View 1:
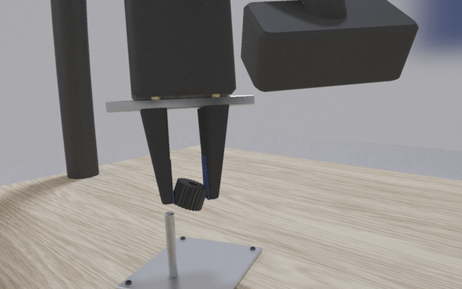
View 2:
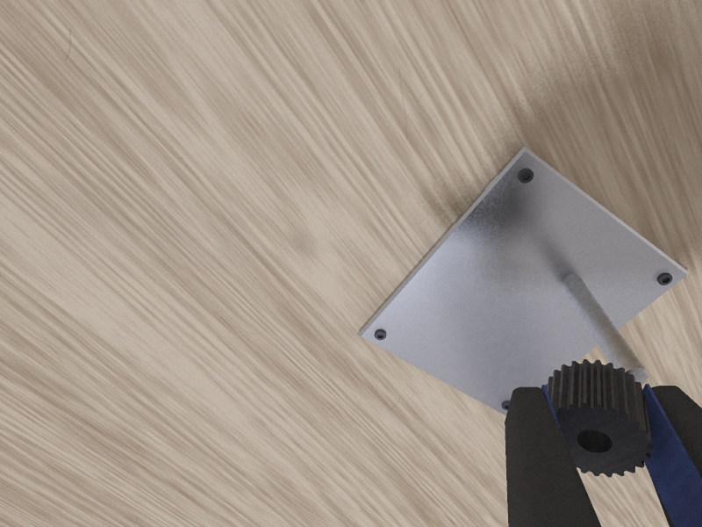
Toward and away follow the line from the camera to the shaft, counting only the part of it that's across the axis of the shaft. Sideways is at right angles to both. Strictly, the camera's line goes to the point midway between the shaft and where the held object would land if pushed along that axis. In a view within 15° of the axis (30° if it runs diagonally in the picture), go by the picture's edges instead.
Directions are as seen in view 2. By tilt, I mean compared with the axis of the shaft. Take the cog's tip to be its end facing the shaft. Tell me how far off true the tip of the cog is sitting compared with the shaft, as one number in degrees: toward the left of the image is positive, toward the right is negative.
-16.9°
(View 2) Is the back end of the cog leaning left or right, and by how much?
Left, 16.9°
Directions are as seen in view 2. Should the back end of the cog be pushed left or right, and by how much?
Right, 16.9°
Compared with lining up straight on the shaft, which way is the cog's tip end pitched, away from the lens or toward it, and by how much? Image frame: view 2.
Away from the lens, 13.4°
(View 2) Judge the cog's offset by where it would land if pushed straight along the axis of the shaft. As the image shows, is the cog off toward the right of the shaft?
No
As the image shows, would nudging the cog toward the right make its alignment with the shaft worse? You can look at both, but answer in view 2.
No
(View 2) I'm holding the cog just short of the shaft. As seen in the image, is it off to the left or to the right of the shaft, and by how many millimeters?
To the left, 9 mm
